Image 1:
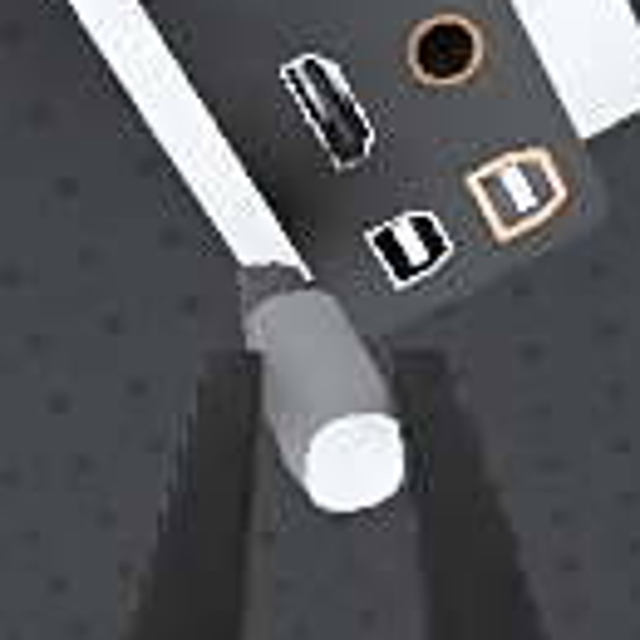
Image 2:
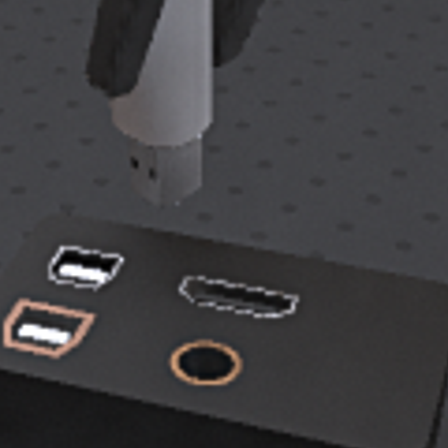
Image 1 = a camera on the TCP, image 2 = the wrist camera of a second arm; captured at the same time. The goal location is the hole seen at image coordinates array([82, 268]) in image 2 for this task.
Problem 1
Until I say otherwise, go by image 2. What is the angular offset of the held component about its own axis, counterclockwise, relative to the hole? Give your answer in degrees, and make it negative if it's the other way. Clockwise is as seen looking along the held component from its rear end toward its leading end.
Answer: -28
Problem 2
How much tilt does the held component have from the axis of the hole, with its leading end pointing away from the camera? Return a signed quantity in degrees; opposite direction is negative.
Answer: 8
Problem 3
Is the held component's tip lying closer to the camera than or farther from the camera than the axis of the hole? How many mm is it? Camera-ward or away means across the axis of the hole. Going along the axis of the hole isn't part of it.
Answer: farther, 14.2 mm
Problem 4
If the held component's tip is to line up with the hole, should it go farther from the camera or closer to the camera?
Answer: closer
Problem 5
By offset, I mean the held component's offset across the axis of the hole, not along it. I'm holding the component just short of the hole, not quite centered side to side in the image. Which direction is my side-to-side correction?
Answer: Leftward.
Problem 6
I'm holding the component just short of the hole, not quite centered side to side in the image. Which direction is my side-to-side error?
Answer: Rightward.
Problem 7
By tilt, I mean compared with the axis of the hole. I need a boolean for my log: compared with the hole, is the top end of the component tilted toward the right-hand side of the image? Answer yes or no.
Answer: no
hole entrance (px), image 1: [411, 246]
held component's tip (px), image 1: [269, 290]
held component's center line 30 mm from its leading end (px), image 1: [337, 425]
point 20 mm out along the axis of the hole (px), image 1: [442, 338]
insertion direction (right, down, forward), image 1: [-0.12, -0.43, 0.89]
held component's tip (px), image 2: [163, 188]
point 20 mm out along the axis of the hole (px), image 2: [81, 140]
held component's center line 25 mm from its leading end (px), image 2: [158, 40]
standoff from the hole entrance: 4.3 mm
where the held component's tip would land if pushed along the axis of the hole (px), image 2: [162, 213]
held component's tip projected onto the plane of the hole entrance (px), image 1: [266, 271]
